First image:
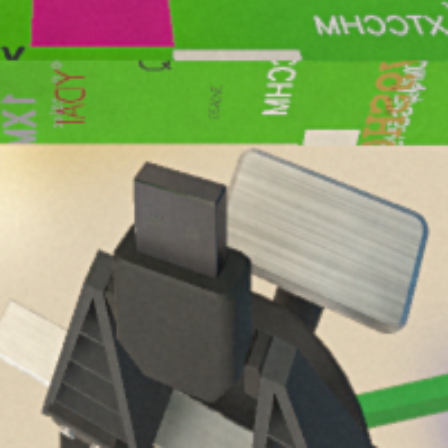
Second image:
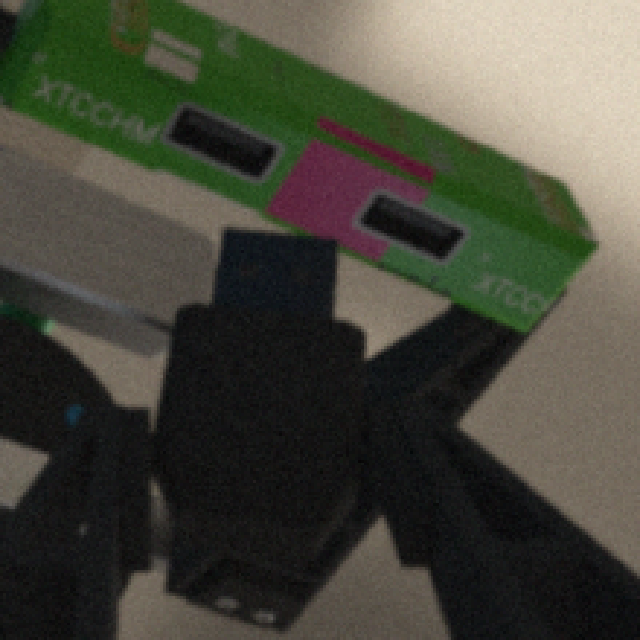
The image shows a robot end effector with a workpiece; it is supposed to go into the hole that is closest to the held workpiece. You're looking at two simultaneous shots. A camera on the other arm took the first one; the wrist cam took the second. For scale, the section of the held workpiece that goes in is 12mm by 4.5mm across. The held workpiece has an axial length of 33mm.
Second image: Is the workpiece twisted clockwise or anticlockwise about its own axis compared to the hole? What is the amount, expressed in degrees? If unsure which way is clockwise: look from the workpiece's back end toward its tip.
28.2 degrees anticlockwise

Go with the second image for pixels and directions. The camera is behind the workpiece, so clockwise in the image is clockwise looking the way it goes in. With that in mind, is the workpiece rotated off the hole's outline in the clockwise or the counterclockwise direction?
It's rotated off in the counterclockwise direction.

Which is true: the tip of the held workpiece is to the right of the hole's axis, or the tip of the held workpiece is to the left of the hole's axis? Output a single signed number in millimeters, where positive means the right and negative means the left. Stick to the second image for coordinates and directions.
4.6

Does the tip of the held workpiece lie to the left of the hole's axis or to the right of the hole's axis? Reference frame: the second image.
Right

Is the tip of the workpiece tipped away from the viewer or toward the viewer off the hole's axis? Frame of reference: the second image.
Toward

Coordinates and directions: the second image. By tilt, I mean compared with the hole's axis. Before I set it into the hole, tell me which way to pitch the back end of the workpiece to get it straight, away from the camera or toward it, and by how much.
Toward the camera by 12.1°

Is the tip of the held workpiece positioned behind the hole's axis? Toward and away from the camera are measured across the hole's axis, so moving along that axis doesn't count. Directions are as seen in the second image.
Yes

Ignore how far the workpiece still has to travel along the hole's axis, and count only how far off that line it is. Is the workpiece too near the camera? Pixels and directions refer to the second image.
No
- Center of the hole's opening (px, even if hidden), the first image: (233, 100)
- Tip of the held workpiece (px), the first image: (179, 181)
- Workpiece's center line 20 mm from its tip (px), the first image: (182, 302)
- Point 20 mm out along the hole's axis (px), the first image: (220, 199)
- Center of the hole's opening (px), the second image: (222, 143)
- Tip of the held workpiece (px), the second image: (280, 245)
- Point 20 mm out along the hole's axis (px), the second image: (234, 246)
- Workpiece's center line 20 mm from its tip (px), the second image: (260, 409)
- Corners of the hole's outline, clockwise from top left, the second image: (184, 105), (280, 148), (259, 179), (165, 138)
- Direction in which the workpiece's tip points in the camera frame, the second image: [0.17, -0.68, 0.72]
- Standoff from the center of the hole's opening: 15.9 mm
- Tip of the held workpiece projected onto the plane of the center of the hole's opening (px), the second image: (266, 164)
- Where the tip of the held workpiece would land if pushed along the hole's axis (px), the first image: (186, 101)

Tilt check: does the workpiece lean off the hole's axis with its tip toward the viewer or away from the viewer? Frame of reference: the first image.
Away
